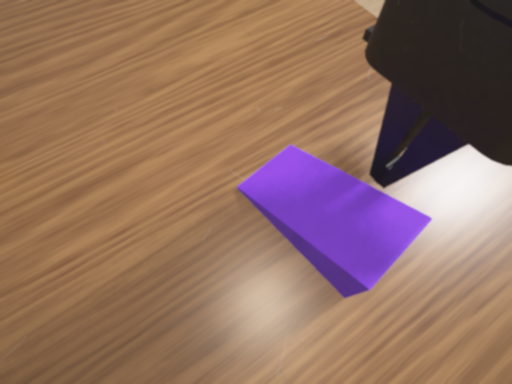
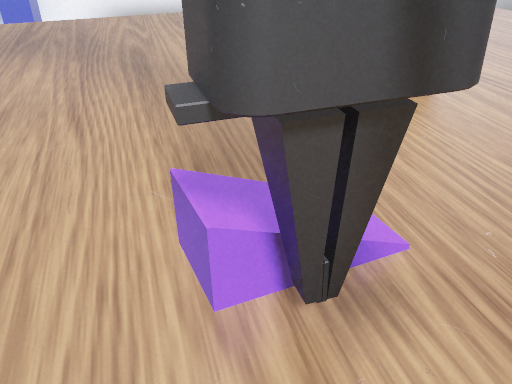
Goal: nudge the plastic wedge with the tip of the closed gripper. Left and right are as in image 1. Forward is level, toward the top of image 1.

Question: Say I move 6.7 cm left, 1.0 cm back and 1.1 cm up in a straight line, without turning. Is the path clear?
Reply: No
